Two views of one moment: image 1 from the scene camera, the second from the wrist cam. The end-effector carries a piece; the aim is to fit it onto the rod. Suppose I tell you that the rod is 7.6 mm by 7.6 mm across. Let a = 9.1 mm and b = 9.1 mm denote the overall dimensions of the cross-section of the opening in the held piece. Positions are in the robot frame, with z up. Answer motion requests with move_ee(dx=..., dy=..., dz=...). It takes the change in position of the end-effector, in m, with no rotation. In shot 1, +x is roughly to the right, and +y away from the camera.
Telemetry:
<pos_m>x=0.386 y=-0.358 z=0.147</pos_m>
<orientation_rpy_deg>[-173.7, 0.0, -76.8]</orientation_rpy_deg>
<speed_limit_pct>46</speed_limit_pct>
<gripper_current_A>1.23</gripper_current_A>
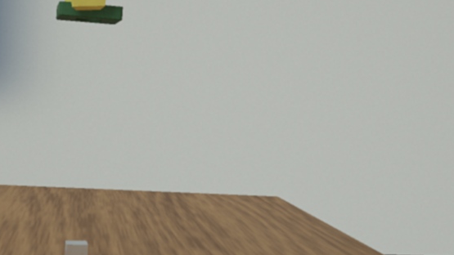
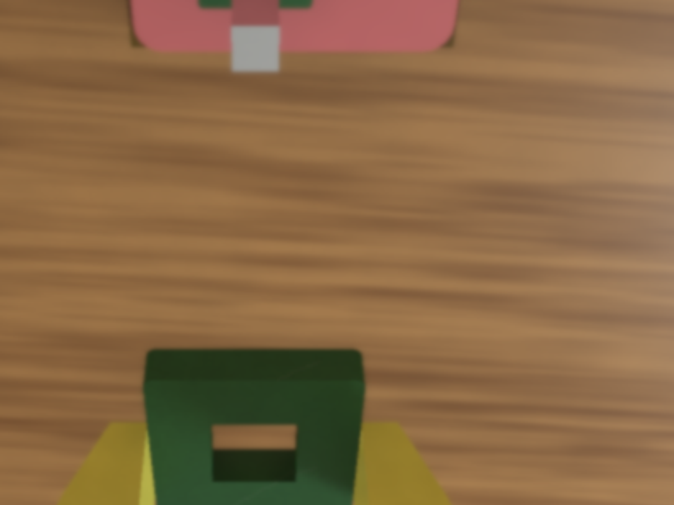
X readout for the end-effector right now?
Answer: 0.386 m
